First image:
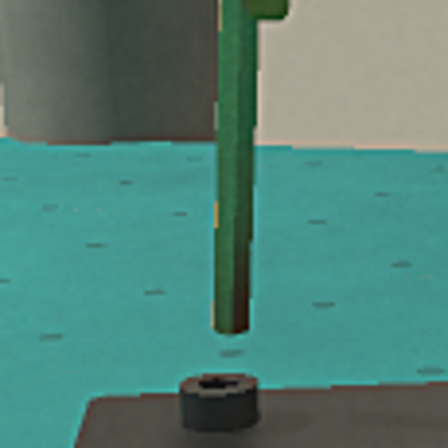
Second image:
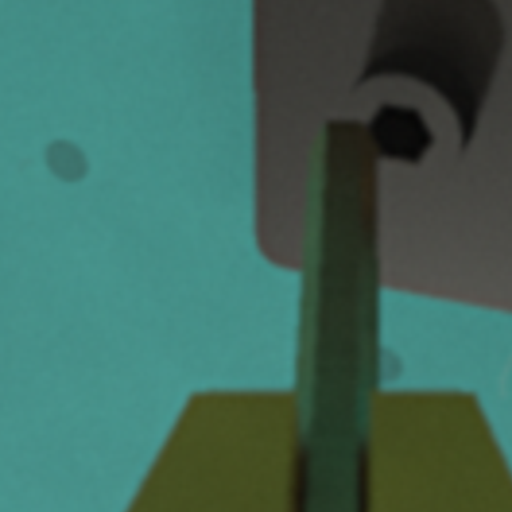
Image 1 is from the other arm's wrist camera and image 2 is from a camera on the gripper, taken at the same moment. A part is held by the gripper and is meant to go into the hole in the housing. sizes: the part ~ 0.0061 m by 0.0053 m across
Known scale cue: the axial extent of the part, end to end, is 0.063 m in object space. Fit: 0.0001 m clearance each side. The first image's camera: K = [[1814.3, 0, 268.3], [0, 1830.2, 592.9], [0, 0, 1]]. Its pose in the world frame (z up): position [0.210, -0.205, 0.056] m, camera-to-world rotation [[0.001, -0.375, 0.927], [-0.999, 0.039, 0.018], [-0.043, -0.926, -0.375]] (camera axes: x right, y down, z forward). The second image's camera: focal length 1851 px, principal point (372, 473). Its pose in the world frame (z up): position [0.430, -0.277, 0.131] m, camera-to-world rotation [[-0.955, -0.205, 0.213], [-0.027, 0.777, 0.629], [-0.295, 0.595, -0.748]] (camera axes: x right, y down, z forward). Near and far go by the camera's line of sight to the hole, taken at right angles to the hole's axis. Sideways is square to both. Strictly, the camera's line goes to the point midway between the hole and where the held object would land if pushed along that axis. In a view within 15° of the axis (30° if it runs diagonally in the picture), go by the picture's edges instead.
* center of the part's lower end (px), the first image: (230, 327)
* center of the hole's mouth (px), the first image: (218, 383)
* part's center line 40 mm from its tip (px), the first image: (237, 66)
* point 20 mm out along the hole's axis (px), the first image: (211, 247)
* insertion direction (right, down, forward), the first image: [0.04, 0.93, 0.37]
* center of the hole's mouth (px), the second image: (399, 134)
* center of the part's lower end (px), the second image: (344, 146)
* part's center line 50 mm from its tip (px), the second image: (334, 460)
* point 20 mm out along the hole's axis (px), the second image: (332, 243)
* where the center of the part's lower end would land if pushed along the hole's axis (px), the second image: (368, 108)
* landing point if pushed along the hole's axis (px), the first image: (233, 377)
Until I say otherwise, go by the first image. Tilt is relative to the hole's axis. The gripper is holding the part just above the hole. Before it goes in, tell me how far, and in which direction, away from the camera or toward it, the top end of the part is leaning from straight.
17 degrees, toward the camera
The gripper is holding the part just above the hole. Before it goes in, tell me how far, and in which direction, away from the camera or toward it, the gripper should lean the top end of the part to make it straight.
17 degrees, away from the camera
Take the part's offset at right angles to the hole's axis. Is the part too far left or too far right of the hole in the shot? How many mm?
Right, 2.3 mm
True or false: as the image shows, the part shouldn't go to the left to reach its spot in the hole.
False
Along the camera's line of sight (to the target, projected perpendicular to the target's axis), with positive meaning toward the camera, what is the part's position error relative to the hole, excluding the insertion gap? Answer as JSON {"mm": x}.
{"mm": -2.9}
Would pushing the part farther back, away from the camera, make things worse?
Yes
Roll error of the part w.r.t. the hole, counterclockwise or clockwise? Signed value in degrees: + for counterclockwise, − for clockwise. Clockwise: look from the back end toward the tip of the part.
2
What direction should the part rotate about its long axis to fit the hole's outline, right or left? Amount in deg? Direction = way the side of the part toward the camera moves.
left, 2°
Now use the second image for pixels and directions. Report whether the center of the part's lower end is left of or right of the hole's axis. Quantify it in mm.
left, 3.7 mm
